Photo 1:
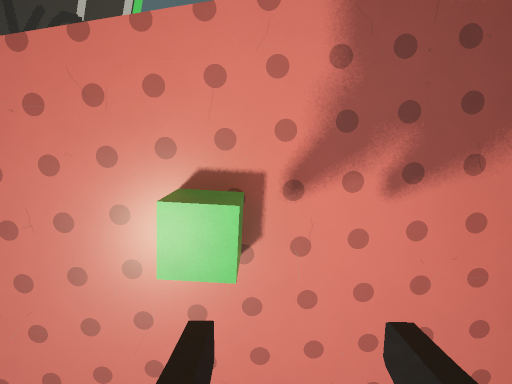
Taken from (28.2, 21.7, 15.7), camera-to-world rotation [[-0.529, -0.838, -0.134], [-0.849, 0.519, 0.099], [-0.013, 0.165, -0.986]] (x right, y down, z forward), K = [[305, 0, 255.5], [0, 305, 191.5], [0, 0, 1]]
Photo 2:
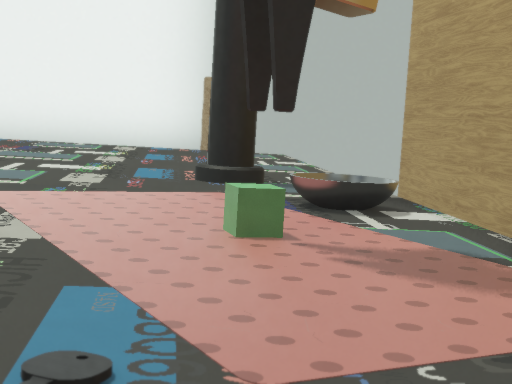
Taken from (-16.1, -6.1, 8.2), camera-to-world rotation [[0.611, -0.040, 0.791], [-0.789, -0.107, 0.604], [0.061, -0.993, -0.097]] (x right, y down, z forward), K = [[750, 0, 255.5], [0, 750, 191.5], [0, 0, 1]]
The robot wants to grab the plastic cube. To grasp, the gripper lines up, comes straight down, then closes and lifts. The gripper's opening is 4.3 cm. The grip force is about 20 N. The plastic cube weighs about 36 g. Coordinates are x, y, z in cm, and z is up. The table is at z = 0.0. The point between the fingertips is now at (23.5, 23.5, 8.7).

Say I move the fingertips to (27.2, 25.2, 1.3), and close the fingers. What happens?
It's held firmly, and lifts cleanly.
